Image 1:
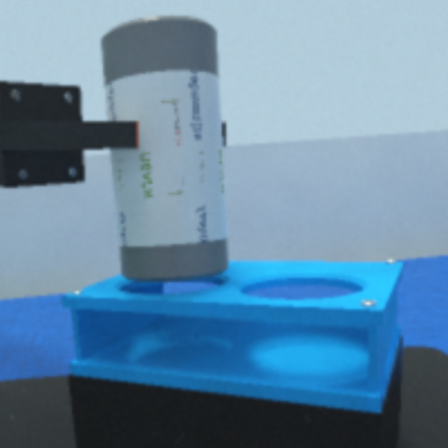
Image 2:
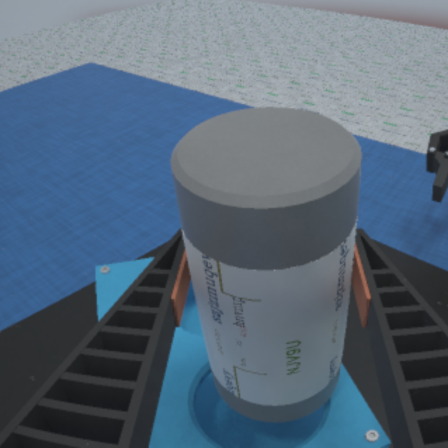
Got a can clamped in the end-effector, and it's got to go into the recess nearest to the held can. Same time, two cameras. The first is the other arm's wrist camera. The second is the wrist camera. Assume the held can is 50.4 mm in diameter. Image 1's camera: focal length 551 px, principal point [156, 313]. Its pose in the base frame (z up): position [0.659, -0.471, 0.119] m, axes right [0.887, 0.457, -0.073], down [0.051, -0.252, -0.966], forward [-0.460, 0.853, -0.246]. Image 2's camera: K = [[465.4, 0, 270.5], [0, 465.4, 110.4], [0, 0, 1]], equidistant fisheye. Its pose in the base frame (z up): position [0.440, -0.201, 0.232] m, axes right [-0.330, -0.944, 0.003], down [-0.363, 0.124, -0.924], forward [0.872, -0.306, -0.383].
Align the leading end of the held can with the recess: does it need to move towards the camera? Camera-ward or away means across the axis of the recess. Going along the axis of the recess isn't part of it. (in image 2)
Yes
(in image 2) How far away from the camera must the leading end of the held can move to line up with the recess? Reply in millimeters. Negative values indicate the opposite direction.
-9.8
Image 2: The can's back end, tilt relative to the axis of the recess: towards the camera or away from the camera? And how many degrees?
Towards, 3 deg
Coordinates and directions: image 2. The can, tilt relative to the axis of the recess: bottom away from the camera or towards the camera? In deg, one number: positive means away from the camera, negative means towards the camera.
3
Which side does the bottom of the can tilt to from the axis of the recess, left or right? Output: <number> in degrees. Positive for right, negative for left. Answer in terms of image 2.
2
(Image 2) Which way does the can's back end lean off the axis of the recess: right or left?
Left
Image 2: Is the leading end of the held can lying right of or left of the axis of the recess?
Right
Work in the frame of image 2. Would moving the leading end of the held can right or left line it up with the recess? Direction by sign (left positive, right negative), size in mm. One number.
6.9
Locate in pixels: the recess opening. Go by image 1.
[171, 281]
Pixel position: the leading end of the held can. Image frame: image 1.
[175, 274]
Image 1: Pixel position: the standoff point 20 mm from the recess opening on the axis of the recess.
[168, 240]
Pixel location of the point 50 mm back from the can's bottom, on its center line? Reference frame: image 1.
[167, 165]
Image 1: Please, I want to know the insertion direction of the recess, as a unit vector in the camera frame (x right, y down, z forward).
[0.07, 0.97, 0.25]
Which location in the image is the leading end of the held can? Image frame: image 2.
[276, 370]
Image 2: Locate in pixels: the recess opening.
[259, 397]
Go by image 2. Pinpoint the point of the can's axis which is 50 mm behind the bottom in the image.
[272, 289]
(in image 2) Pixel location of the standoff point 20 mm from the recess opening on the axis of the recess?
[258, 369]
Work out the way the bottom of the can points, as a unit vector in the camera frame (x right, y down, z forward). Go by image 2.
[0.03, 0.90, 0.42]
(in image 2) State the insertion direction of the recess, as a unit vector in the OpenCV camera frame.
[0.00, 0.92, 0.38]
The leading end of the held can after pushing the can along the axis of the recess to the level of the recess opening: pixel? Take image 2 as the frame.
[276, 378]
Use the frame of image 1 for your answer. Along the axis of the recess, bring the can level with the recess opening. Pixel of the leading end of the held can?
[176, 285]
